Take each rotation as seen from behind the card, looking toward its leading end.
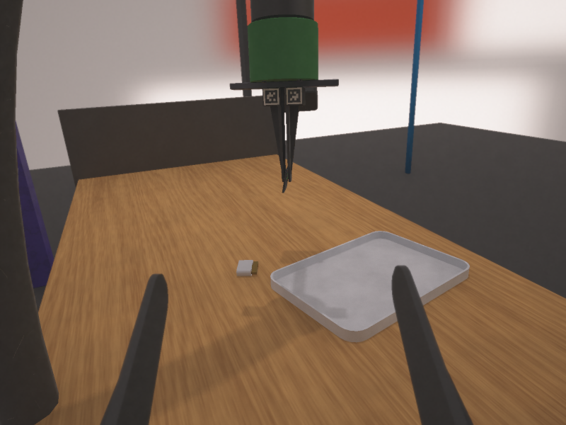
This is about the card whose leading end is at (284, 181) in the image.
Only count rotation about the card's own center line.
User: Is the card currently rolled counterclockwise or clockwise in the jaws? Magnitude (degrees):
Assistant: Counterclockwise, 10 degrees
